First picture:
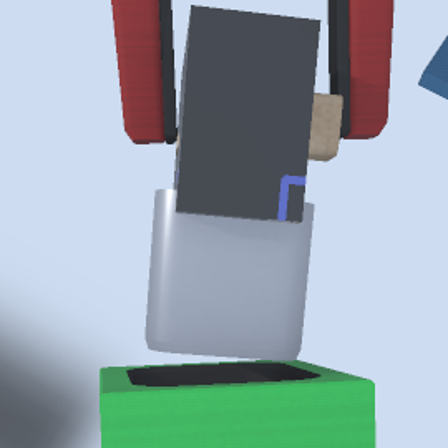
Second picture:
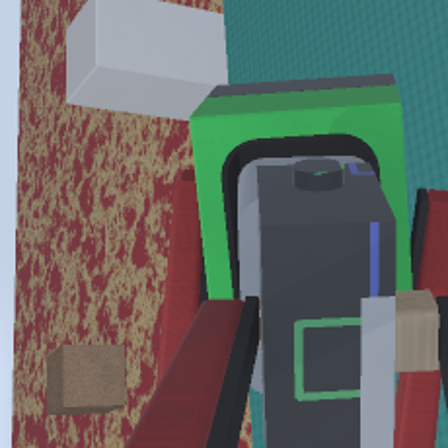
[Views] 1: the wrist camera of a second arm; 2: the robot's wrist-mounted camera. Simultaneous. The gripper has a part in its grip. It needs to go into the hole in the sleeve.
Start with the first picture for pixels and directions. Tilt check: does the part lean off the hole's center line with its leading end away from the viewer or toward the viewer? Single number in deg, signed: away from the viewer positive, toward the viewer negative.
2

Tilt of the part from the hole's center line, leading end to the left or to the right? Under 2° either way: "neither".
left

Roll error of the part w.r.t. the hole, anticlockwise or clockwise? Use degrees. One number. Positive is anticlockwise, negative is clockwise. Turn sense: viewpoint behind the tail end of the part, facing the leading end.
-4

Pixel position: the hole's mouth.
[216, 372]

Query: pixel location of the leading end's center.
[216, 346]

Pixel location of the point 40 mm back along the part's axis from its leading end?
[238, 80]

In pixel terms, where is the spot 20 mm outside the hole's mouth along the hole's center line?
[211, 242]

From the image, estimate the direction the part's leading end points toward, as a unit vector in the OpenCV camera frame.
[-0.08, 0.99, 0.12]

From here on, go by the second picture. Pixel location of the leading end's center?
[306, 243]

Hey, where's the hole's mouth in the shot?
[305, 237]

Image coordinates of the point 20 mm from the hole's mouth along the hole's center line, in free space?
[299, 278]

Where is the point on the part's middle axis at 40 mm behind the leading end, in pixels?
[327, 354]

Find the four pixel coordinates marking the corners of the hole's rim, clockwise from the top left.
[223, 146], [372, 136], [384, 325], [242, 335]

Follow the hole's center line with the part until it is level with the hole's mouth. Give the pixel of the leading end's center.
[307, 235]

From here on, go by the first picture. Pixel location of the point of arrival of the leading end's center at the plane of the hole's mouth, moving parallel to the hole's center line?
[217, 372]
